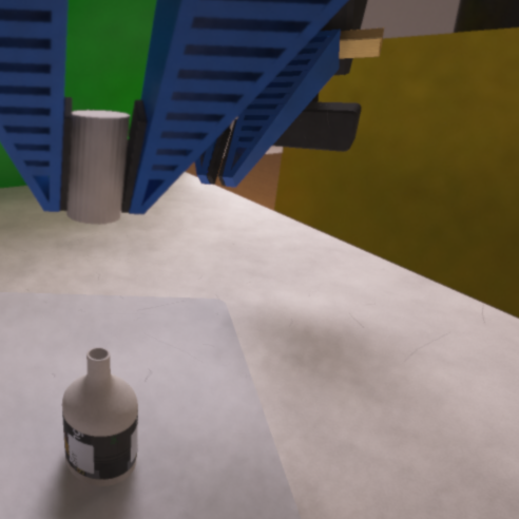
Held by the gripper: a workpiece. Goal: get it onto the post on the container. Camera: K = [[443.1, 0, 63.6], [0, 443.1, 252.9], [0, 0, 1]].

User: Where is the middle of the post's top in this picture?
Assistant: [98, 353]

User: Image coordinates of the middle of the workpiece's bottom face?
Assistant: [93, 215]

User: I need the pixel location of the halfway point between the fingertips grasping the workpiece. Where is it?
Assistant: [93, 201]

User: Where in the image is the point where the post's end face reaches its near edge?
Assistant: [98, 361]

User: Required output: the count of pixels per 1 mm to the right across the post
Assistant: 2.4

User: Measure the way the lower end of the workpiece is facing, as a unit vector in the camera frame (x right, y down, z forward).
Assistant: [-0.04, 0.91, 0.40]

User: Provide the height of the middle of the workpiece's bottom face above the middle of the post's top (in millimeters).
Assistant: 68.5

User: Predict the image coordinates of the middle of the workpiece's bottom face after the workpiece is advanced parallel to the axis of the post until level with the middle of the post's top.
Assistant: [98, 388]

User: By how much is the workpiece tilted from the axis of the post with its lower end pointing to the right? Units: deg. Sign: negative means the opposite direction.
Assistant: -5

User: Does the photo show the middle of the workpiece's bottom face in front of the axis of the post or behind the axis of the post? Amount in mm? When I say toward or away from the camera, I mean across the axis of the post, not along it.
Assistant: 21.6 mm in front

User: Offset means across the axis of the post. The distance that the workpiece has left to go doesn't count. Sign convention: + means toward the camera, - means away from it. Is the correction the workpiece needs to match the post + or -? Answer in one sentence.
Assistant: The correction is -.
